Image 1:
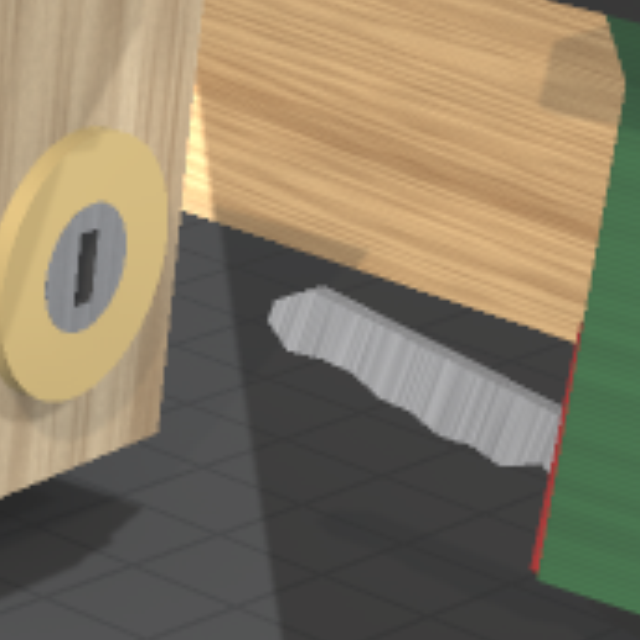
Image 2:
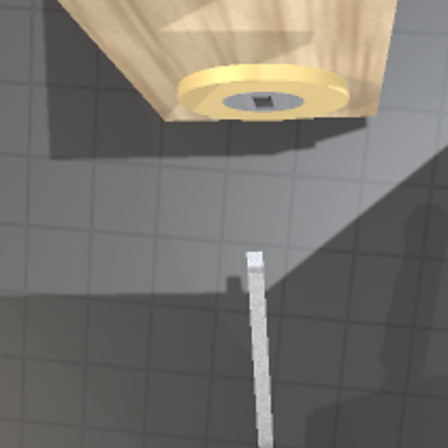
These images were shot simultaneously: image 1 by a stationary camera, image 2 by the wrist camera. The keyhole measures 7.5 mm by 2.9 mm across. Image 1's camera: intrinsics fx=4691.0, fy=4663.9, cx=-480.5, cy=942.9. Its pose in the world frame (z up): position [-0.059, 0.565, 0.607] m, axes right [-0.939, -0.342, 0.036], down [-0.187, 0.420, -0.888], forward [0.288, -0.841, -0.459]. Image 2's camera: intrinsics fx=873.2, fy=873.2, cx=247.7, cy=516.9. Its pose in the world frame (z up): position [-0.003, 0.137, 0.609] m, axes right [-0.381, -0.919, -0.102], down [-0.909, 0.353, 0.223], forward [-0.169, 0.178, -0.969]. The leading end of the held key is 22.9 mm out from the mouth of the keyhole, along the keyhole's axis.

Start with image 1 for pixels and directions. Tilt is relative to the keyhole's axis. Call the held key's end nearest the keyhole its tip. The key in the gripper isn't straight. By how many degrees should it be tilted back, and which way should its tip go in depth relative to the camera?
7°, tip away from the camera
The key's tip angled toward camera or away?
toward
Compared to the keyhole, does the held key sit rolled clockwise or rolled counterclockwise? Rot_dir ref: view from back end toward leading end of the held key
Clockwise
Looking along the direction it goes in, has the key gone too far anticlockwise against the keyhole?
No
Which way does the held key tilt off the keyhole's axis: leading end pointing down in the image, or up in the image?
Up
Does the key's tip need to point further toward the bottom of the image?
Yes
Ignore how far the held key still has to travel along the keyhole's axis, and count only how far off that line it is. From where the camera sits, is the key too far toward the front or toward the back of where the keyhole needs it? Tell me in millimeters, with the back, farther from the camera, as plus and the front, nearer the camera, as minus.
-2 mm
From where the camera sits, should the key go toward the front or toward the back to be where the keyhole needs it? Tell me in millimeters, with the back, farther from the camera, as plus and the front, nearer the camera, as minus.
+2 mm
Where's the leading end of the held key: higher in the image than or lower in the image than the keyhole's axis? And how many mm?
Higher, 2 mm
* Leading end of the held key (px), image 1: (277, 308)
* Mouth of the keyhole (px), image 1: (86, 267)
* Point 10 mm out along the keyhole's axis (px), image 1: (170, 293)
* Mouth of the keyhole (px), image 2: (263, 102)
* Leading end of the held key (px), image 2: (254, 250)
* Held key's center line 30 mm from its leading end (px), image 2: (264, 426)
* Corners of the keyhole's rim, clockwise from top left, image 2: (251, 96), (270, 96), (274, 107), (256, 107)
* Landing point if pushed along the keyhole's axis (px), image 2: (254, 98)
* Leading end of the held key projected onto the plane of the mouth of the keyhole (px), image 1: (80, 248)
